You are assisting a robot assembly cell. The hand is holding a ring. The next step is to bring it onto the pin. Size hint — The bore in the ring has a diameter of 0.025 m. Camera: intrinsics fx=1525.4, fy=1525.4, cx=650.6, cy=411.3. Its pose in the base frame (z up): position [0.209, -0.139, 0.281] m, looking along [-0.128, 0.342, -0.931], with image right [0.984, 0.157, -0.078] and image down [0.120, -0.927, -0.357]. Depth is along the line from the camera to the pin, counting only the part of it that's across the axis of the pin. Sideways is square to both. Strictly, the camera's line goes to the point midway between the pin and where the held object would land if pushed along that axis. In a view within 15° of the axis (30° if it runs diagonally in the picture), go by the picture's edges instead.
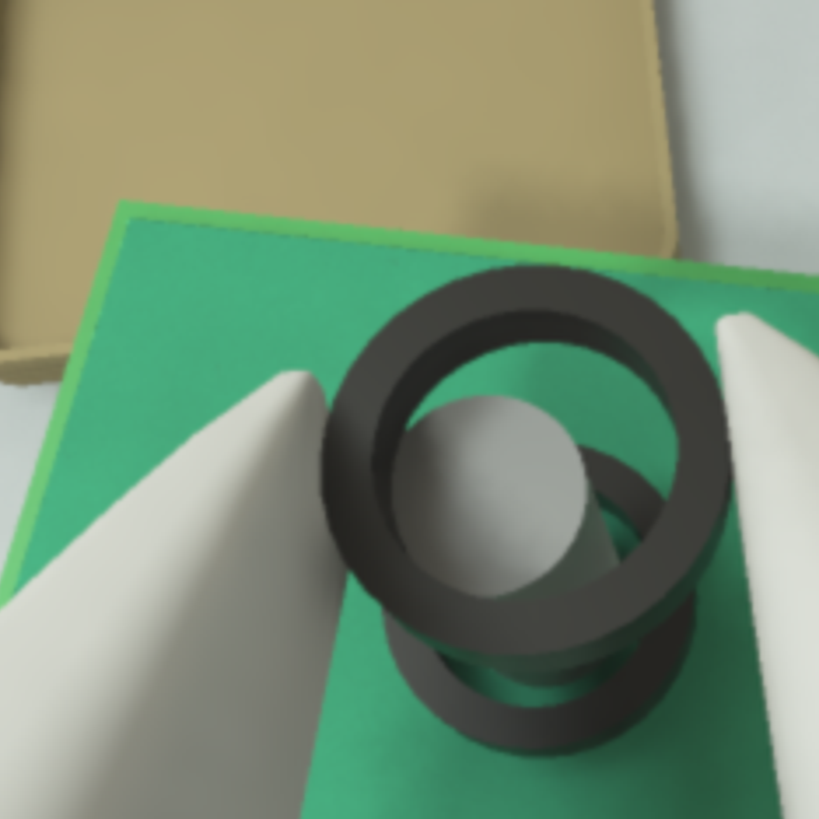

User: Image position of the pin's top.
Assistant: (480, 494)
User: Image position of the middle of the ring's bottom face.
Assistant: (536, 477)
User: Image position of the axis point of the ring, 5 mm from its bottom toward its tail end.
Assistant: (527, 458)
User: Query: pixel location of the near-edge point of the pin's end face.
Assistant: (527, 584)
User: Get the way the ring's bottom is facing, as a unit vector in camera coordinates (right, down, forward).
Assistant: [0.08, 0.36, 0.93]
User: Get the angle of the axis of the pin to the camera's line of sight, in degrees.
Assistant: 21
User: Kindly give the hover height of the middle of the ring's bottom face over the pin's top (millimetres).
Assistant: 1.6
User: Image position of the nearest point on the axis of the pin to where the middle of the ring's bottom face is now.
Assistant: (477, 488)
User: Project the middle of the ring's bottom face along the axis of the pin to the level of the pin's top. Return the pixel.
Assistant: (538, 483)
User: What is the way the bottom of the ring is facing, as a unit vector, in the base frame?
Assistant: [0.00, 0.00, -1.00]
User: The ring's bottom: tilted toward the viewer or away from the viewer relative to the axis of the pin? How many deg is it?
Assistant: 0°
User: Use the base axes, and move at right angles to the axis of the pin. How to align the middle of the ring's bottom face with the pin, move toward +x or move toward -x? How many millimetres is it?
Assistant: 4.8 mm -x
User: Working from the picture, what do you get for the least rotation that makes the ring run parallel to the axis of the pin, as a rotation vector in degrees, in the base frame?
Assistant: [0, 0, 0]
